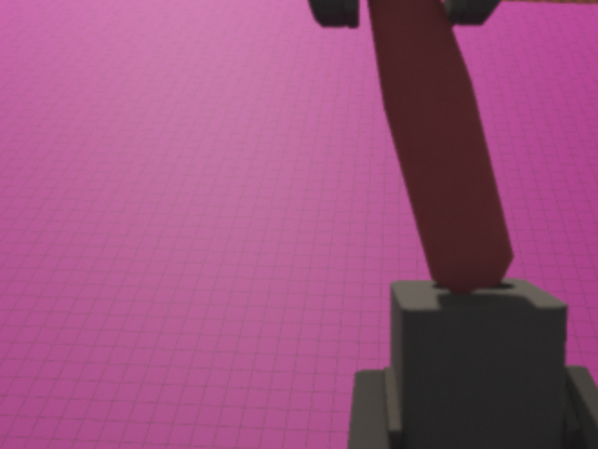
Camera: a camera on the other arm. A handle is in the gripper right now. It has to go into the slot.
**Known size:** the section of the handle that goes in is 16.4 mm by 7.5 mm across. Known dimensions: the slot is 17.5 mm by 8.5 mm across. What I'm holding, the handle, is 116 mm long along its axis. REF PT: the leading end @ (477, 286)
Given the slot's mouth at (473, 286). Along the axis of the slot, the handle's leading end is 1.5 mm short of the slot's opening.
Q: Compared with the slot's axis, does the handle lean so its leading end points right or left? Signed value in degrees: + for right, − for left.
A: 15
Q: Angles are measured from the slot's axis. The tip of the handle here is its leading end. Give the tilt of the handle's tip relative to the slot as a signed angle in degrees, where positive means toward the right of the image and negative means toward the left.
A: +15°
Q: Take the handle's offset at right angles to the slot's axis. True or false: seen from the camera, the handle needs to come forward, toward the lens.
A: False
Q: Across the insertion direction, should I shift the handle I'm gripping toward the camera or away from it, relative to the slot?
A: I should shift it away from the camera.
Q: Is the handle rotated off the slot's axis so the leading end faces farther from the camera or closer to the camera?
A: Farther
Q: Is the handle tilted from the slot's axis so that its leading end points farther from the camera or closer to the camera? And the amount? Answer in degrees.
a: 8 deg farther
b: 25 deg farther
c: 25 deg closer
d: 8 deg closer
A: a
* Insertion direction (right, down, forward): [0.01, 0.99, 0.15]
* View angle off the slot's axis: 79 deg
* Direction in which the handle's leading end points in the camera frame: [0.28, 0.93, 0.23]
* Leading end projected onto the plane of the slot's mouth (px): (477, 294)
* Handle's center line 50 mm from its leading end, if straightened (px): (482, 15)
